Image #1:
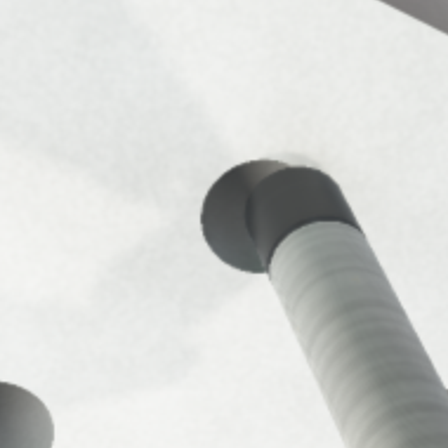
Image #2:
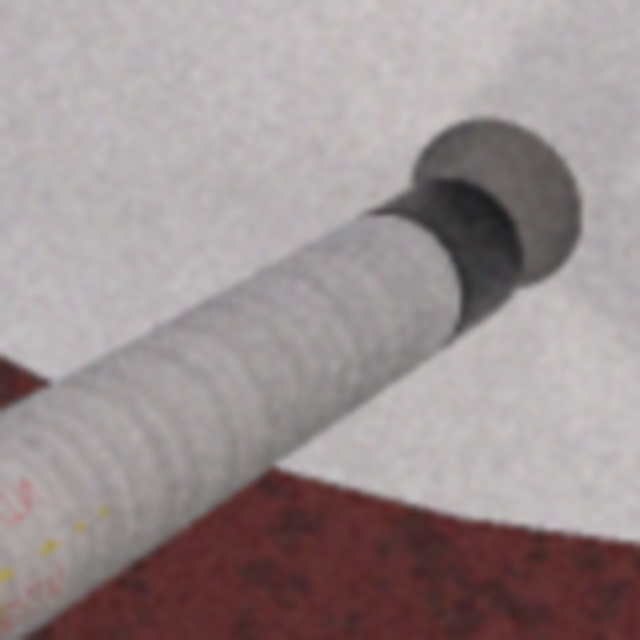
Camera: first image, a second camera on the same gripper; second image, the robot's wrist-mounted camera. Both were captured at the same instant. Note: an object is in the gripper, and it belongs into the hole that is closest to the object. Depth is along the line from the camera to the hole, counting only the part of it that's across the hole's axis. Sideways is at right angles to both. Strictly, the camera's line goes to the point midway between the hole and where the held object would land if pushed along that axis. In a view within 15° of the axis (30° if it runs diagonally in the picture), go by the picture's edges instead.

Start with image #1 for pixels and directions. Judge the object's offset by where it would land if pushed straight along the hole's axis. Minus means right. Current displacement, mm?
-3 mm
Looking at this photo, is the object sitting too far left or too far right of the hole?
It's sitting too far right.
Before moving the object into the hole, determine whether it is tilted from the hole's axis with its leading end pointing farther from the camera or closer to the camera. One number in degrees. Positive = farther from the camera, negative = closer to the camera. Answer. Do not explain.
-7
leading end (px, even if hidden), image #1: (292, 206)
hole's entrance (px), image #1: (262, 217)
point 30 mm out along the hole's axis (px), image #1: (343, 358)
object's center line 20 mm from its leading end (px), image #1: (349, 321)
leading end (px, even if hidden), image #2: (459, 247)
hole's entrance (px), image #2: (494, 205)
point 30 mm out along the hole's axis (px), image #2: (309, 398)
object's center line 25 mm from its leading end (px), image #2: (281, 356)
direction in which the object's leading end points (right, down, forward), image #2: [0.48, -0.34, 0.81]
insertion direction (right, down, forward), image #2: [0.43, -0.46, 0.78]
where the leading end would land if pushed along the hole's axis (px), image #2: (468, 237)
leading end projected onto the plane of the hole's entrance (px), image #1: (288, 199)
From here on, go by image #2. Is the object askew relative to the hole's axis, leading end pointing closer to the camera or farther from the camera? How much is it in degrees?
3 deg farther
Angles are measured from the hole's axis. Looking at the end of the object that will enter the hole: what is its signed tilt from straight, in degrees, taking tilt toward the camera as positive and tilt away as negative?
-3°
